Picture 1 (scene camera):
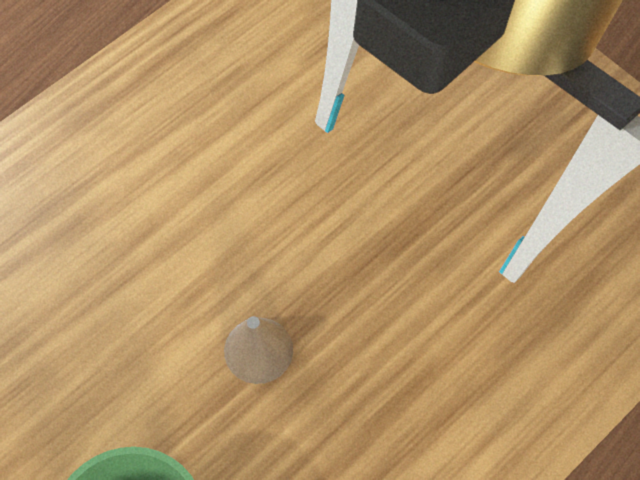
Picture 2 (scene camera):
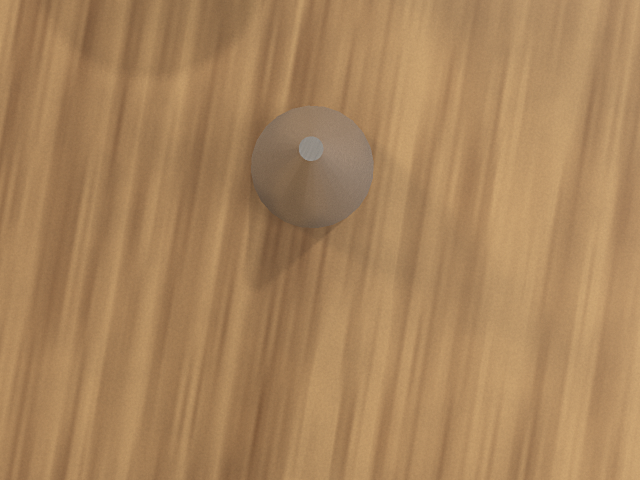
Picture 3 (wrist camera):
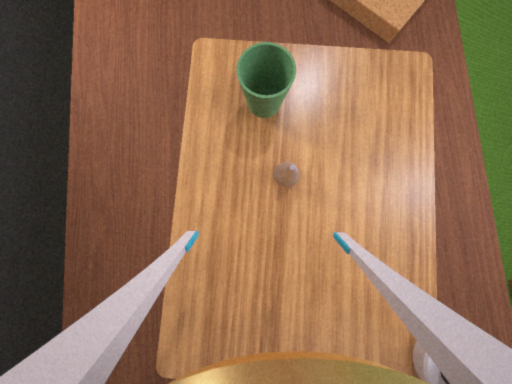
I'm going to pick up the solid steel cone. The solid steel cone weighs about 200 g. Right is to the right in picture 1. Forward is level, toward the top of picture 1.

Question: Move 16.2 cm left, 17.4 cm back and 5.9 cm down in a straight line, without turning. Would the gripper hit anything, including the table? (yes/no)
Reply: no
